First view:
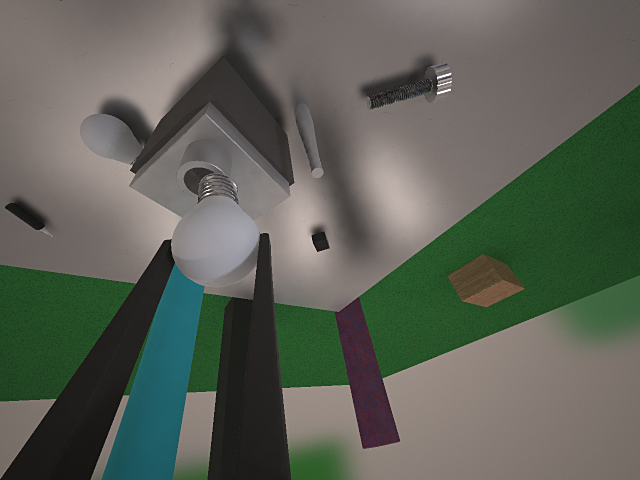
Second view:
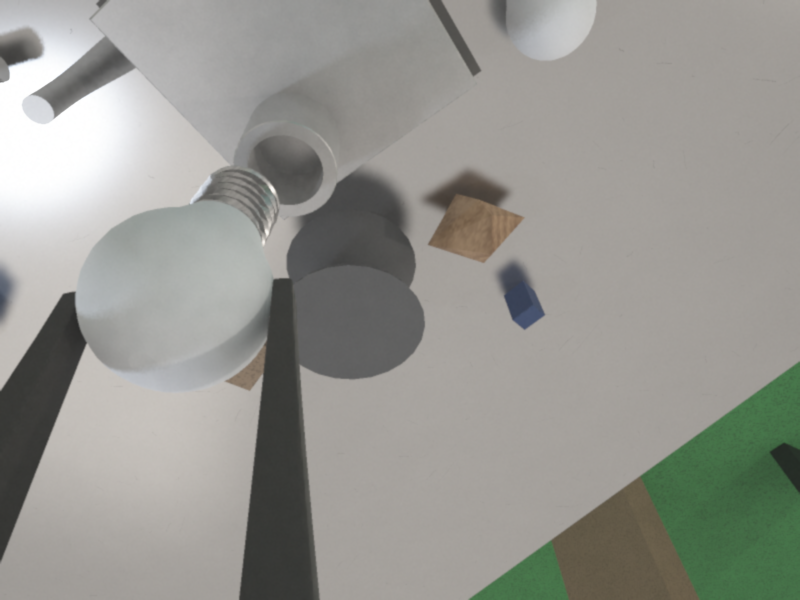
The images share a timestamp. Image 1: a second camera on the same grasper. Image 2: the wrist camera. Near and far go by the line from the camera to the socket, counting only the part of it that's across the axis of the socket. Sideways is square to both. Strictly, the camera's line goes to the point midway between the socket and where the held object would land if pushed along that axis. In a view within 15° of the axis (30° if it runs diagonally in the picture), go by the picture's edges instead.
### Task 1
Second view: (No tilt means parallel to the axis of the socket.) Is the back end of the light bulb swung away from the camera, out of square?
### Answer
Yes
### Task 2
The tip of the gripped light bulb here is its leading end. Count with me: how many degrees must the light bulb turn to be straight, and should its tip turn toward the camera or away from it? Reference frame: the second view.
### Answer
3 degrees, away from the camera.
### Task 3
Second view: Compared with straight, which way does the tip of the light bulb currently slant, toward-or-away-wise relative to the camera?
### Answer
Toward the camera
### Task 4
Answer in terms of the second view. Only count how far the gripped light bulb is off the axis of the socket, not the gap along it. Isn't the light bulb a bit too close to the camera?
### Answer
No
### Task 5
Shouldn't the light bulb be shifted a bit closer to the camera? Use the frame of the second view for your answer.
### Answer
Yes
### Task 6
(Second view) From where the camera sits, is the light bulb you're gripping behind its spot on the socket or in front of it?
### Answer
Behind
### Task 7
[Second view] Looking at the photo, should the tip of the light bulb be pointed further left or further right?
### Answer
It should be pointed further left.
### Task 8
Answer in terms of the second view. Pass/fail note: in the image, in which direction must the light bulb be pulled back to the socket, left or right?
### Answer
Right
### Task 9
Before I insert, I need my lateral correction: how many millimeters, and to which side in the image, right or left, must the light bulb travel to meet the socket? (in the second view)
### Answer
10.8 mm, right
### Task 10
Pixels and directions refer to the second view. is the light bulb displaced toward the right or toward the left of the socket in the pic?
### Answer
toward the left
